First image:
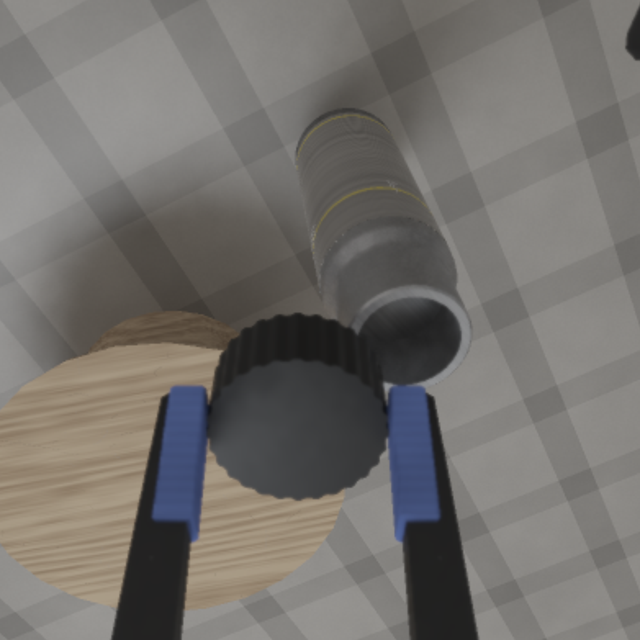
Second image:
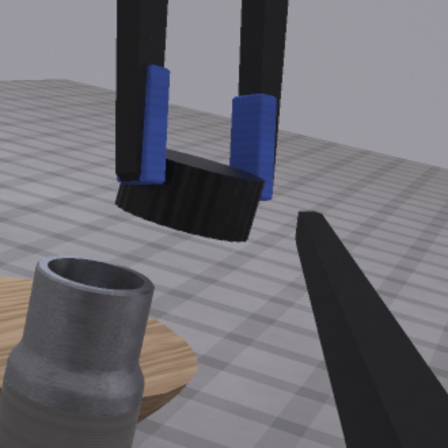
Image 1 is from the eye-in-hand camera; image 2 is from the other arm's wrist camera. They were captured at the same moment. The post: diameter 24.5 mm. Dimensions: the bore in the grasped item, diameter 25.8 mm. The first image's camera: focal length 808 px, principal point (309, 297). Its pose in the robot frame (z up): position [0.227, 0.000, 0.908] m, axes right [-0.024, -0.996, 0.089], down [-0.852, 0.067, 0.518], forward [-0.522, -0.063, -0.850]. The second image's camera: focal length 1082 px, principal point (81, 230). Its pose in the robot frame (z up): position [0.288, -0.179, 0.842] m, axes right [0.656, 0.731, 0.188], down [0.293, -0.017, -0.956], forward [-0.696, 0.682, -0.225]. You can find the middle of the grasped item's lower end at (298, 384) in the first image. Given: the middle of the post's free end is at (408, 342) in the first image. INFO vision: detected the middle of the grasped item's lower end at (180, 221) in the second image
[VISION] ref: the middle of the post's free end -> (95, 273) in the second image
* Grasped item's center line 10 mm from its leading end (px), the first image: (297, 421)
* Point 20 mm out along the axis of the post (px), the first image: (432, 410)
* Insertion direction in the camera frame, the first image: [-0.09, -0.52, 0.85]
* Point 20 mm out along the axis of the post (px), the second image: (115, 178)
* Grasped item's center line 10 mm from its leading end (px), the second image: (193, 176)
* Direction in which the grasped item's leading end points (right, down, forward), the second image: [-0.26, 0.95, 0.17]
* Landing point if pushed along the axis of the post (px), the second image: (170, 269)
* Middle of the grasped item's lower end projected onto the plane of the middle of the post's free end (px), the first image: (293, 347)
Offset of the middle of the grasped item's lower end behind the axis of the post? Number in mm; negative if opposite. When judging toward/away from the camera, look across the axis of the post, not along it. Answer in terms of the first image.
-4.8
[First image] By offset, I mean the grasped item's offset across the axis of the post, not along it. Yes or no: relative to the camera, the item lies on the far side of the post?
No
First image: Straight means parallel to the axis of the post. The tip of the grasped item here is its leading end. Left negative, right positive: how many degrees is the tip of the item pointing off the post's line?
5°
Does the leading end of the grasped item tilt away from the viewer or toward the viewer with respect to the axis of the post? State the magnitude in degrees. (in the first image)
Away, 1°
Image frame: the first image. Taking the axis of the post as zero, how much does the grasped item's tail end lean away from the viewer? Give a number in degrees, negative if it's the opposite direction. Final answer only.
-1
